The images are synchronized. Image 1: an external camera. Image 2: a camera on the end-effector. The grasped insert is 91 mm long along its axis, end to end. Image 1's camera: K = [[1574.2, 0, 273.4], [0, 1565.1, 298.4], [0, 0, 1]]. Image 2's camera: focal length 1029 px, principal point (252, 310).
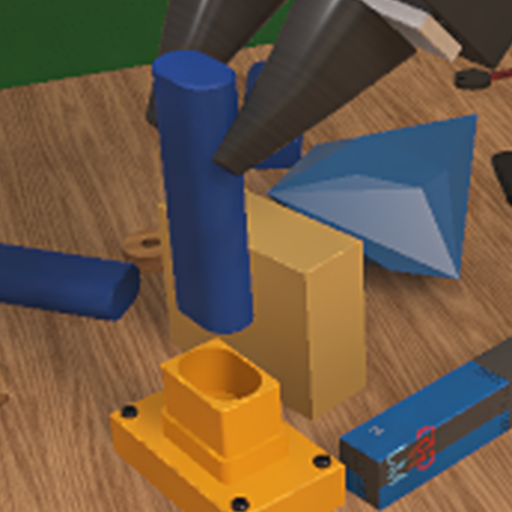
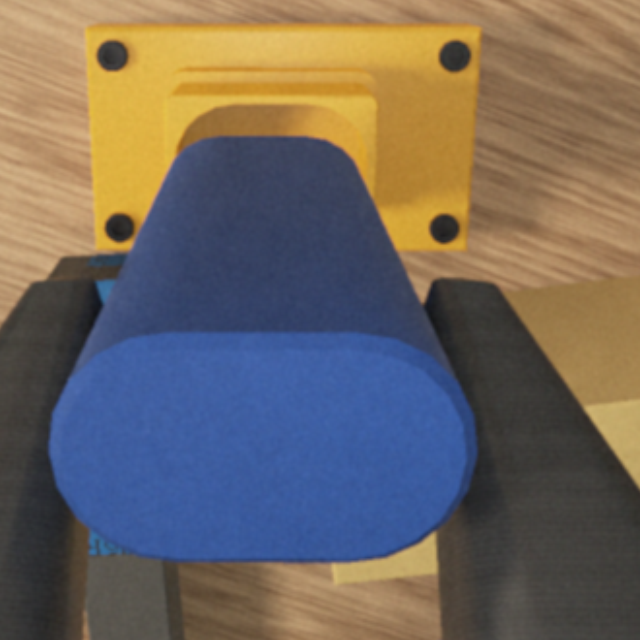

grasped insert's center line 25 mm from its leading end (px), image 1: (209, 249)
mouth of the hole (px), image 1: (219, 373)
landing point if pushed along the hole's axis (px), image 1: (220, 375)
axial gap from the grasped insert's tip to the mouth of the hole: 26 mm
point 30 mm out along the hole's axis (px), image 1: (212, 301)
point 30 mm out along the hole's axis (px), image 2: (271, 202)
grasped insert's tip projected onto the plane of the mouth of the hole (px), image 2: (263, 164)
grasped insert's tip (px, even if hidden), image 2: (263, 194)
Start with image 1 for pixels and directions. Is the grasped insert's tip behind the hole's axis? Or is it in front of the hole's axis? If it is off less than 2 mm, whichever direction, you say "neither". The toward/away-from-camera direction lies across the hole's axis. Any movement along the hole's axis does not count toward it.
neither
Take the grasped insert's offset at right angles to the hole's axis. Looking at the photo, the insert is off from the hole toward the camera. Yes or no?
Yes
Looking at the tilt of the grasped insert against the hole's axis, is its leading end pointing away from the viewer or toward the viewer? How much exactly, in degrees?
0°
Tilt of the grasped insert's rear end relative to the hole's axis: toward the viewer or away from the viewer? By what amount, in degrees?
0°
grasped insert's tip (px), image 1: (215, 312)
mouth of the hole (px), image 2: (270, 166)
